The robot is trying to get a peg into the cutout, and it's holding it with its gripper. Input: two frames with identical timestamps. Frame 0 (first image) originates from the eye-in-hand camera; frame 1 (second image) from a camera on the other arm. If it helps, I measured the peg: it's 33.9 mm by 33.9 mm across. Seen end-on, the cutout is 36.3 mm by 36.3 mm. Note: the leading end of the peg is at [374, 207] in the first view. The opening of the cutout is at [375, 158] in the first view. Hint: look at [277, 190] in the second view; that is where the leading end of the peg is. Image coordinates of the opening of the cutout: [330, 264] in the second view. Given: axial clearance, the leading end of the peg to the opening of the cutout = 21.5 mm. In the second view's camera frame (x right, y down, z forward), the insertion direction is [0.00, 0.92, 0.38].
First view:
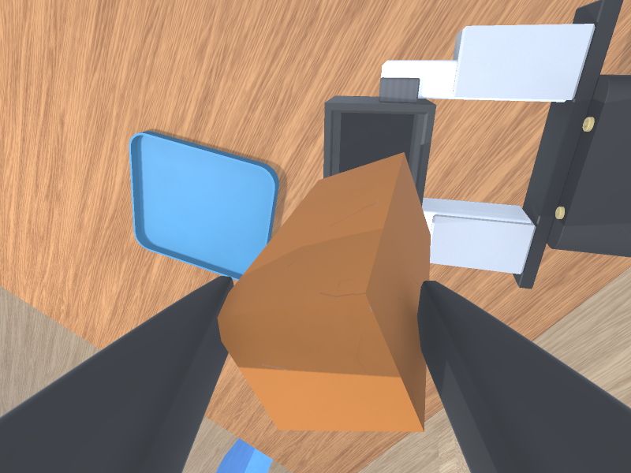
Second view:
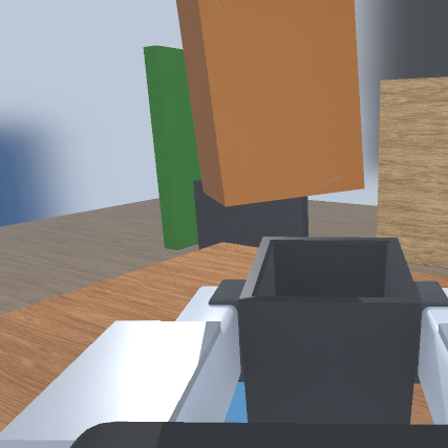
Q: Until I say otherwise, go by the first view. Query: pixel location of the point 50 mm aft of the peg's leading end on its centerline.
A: [346, 284]
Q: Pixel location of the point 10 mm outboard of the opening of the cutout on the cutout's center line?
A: [375, 164]
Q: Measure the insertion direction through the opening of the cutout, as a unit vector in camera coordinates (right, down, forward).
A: [0.15, -0.42, 0.89]
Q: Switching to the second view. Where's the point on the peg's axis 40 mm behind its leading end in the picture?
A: [261, 25]
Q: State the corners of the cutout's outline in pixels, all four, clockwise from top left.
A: [273, 240], [387, 241], [403, 295], [256, 294]
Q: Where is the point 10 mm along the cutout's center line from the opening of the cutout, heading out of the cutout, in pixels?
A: [330, 231]
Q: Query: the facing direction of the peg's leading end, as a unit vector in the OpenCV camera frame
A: [0.08, 0.97, 0.25]
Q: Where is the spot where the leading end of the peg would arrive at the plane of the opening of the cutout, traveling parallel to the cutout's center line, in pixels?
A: [280, 265]
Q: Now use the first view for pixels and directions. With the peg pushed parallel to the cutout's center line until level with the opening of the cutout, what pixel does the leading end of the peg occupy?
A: [374, 190]
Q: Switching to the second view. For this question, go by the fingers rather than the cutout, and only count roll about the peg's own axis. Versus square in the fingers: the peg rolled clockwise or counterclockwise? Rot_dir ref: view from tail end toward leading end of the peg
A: Counterclockwise
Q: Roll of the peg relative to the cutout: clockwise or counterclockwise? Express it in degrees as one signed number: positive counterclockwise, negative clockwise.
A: 23.2
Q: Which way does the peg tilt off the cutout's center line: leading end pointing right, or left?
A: Right
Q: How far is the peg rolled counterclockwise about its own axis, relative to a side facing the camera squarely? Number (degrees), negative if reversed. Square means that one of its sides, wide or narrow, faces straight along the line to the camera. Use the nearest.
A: 15.9
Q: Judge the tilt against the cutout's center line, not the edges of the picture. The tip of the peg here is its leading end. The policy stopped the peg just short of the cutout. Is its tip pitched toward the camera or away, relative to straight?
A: Its tip is pitched toward the camera.
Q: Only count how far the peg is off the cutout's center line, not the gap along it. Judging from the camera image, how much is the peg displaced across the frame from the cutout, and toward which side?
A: 13.8 mm toward the left
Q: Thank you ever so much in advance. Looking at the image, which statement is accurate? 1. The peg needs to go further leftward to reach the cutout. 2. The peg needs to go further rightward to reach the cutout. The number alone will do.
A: 2
